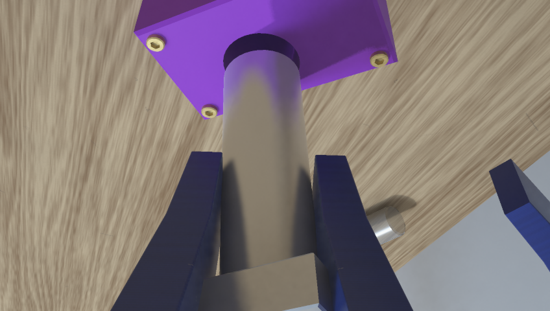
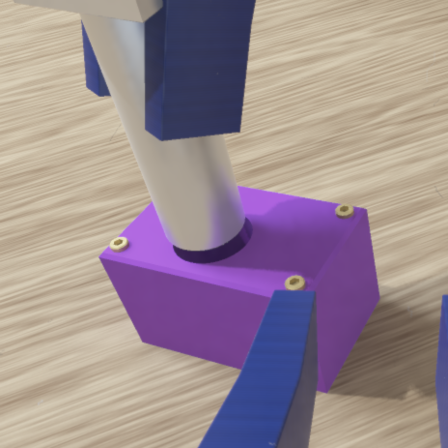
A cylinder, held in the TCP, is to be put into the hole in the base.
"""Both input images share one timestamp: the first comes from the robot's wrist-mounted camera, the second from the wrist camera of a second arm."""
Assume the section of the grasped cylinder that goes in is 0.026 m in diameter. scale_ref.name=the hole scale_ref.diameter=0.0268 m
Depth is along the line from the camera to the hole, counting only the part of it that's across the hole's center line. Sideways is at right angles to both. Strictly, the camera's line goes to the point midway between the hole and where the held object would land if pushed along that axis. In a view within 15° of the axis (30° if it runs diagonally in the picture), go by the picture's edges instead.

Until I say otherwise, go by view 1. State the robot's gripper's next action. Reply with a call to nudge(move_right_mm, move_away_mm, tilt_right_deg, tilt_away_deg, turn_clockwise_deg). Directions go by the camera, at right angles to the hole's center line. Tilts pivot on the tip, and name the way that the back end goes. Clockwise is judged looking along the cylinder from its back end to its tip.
nudge(-0.3, -1.0, -3, 0, 0)
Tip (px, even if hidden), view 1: (261, 75)
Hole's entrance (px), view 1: (261, 63)
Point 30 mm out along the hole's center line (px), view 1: (258, 128)
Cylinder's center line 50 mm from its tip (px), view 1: (266, 196)
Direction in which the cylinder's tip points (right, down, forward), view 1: [-0.04, -0.79, 0.62]
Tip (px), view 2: (206, 227)
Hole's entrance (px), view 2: (212, 236)
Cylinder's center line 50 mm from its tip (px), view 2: (161, 91)
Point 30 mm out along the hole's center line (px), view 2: (186, 160)
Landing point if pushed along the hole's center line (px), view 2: (210, 238)
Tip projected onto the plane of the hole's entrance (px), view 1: (262, 66)
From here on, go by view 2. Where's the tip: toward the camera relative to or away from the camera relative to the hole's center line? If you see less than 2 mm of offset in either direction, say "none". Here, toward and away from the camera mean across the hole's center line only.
none
